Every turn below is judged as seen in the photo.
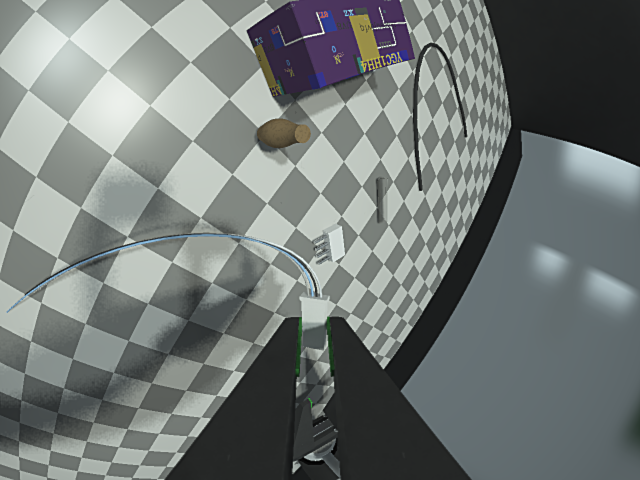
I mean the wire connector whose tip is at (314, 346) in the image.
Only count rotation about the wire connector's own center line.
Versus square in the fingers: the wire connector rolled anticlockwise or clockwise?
clockwise
